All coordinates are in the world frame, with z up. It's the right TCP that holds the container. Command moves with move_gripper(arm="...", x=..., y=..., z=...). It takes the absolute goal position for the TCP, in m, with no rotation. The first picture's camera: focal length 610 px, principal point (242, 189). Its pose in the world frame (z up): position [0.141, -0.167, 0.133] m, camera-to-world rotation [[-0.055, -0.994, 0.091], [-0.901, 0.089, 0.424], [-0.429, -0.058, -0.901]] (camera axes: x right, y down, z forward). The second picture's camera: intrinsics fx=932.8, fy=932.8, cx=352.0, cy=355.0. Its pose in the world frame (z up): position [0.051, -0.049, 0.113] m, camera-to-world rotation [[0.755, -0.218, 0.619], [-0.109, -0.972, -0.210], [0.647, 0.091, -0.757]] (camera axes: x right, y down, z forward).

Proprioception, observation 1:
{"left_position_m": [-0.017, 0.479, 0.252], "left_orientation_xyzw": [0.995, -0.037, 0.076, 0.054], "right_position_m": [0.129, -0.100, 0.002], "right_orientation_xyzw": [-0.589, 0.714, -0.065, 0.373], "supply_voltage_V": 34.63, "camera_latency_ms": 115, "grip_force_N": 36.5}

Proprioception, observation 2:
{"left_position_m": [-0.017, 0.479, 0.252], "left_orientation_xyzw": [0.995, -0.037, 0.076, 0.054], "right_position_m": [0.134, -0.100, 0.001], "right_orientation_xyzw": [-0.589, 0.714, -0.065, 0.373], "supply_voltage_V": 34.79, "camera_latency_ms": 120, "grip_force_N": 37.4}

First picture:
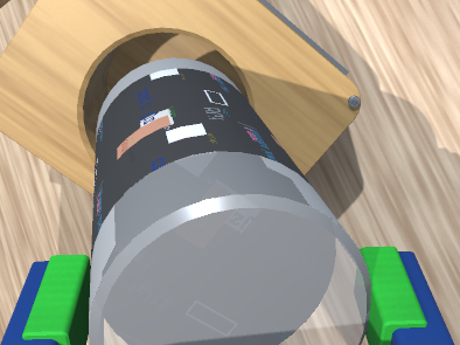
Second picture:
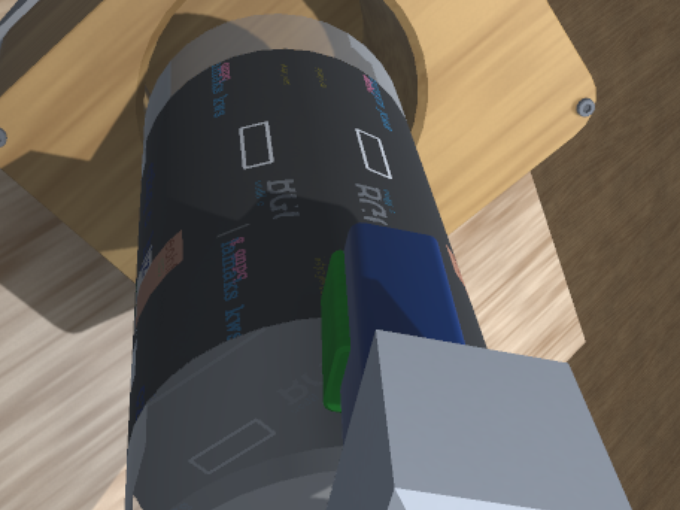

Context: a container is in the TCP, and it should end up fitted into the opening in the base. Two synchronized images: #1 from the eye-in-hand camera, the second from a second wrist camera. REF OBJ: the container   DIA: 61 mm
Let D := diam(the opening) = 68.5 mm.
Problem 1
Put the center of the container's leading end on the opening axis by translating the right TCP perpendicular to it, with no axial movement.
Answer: move_gripper(arm="right", x=0.138, y=-0.097, z=0.004)
